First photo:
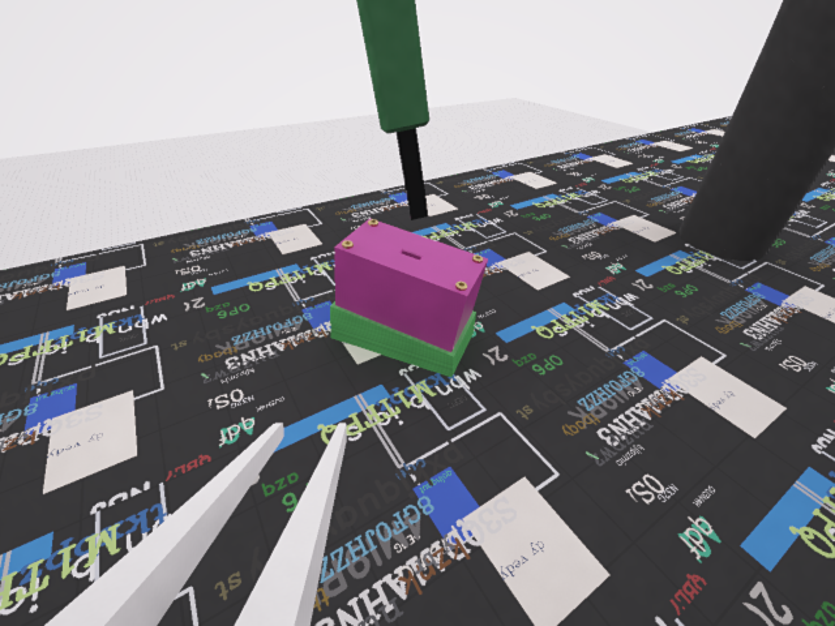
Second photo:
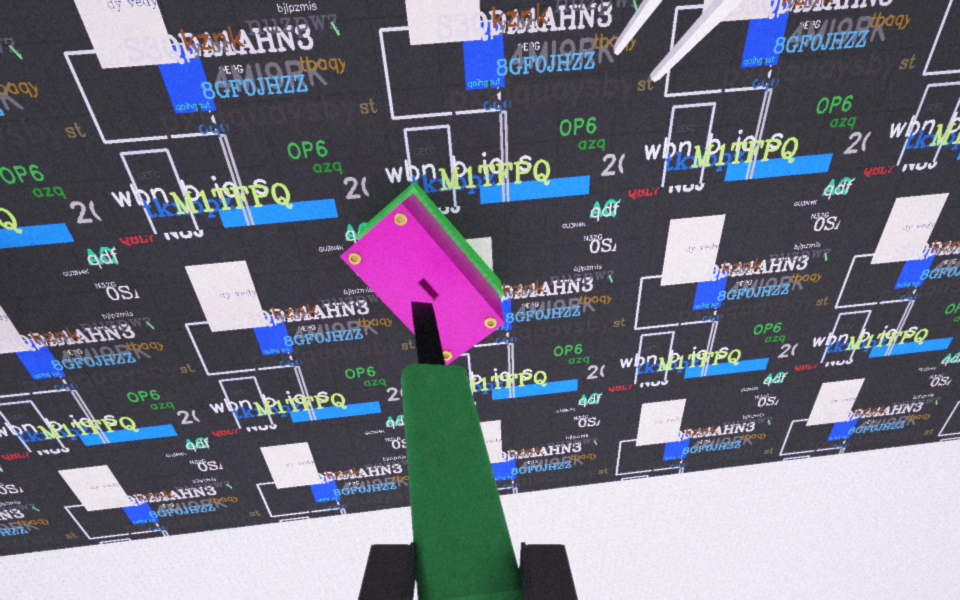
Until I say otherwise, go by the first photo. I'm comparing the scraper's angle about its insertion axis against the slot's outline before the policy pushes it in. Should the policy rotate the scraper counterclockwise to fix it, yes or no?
No.
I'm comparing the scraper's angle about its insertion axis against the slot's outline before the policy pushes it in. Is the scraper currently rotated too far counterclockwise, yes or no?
Yes.
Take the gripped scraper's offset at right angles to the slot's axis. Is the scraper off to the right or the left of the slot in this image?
The right
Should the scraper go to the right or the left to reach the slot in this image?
The left
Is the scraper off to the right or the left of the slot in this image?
The right
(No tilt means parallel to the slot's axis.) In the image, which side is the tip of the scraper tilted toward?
Right
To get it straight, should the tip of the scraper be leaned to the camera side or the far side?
Lean it 6° to the far side.
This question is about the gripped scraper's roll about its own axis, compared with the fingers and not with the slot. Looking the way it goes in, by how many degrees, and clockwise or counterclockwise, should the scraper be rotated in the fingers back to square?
It should be rotated 14° counterclockwise back to square.
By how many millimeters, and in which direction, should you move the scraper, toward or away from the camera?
1 mm away from the camera
